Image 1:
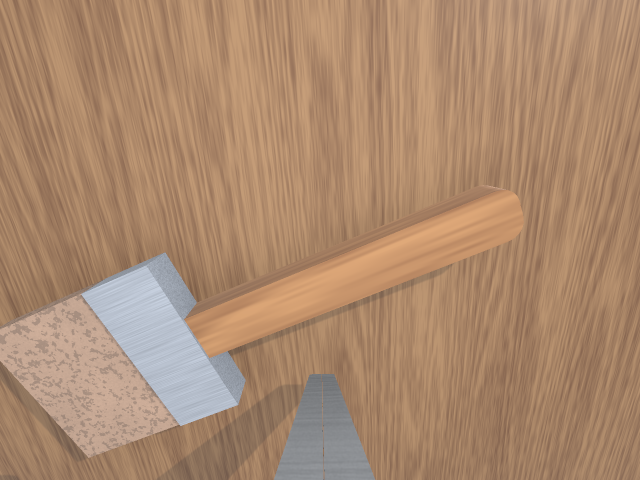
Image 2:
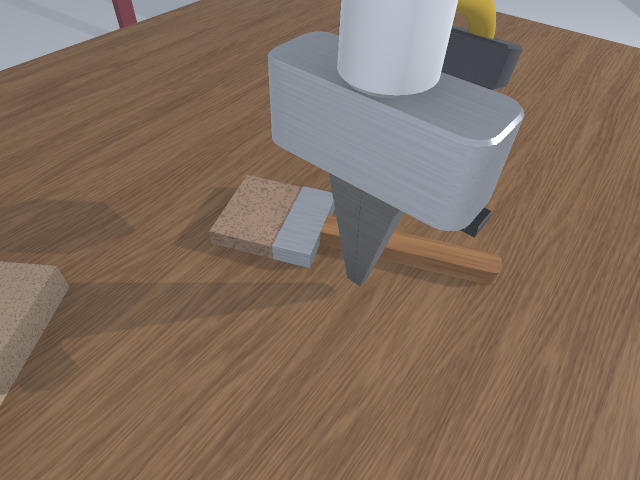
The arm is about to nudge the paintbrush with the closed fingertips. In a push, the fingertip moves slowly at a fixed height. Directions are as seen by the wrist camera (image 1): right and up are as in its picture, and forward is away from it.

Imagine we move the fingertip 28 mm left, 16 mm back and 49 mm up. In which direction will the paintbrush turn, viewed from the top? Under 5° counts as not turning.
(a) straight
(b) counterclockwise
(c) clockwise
b

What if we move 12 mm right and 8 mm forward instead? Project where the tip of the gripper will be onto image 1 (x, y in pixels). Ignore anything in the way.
(351, 371)

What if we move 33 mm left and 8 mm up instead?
(239, 359)
